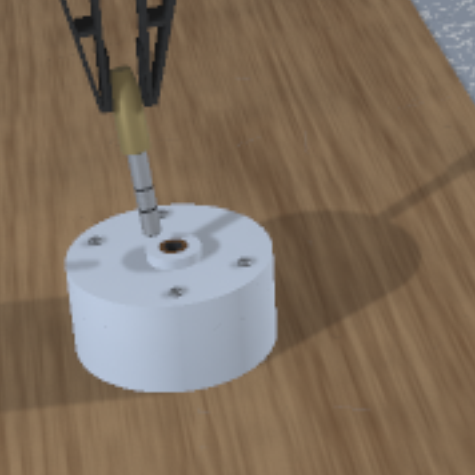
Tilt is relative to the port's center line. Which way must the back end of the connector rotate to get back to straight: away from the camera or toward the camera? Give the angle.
Toward the camera, 7°

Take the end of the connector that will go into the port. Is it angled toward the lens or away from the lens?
Toward the lens

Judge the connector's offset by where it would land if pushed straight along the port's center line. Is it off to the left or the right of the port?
left

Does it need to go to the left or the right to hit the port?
right

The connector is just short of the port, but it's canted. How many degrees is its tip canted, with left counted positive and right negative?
-5°

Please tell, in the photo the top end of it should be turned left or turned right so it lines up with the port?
right

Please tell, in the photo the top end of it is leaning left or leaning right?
left
